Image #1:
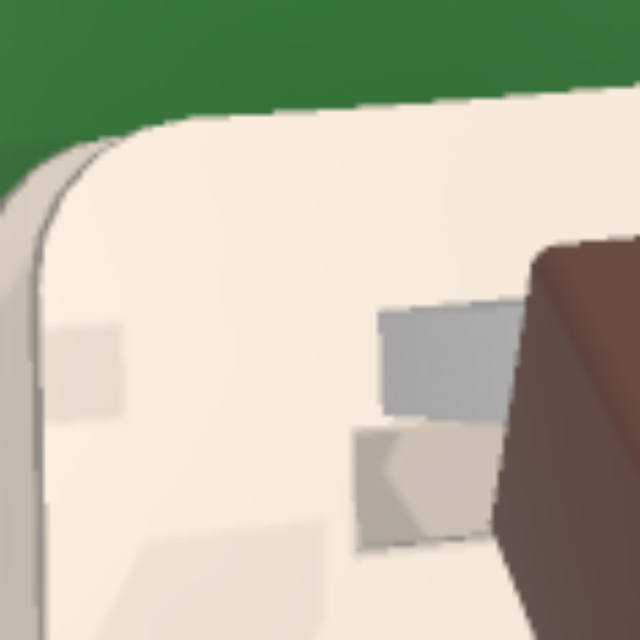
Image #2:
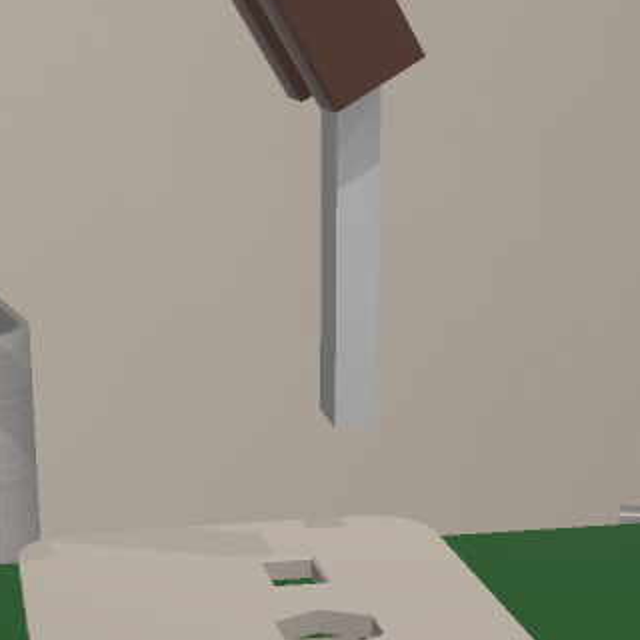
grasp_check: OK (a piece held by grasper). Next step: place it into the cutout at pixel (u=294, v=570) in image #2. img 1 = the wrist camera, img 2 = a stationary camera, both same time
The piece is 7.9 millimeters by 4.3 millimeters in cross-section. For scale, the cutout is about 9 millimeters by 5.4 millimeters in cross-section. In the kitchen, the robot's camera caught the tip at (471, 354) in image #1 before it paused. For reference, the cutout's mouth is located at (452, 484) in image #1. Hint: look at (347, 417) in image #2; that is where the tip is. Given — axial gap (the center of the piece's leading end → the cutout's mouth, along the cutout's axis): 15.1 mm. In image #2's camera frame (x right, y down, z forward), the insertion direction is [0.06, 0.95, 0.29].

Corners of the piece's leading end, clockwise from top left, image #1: (377, 310), (558, 293), (563, 397), (381, 416)
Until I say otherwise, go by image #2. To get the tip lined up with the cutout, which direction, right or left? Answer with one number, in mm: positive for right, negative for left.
-5.7
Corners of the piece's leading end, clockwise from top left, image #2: (320, 409), (360, 406), (376, 426), (335, 428)
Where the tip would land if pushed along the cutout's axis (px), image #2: (348, 555)
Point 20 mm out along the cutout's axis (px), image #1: (619, 511)
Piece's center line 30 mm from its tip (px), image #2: (350, 127)
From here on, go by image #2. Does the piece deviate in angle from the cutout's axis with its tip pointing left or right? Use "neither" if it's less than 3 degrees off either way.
neither
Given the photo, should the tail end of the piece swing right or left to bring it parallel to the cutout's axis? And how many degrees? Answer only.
Left, 1 degree
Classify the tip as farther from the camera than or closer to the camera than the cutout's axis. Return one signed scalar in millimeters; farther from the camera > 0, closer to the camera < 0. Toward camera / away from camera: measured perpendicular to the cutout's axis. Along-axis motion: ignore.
5.3
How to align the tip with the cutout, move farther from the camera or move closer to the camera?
Closer
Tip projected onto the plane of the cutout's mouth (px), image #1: (360, 350)
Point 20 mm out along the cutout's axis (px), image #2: (291, 383)
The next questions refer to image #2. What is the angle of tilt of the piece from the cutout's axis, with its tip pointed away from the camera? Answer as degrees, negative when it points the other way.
2
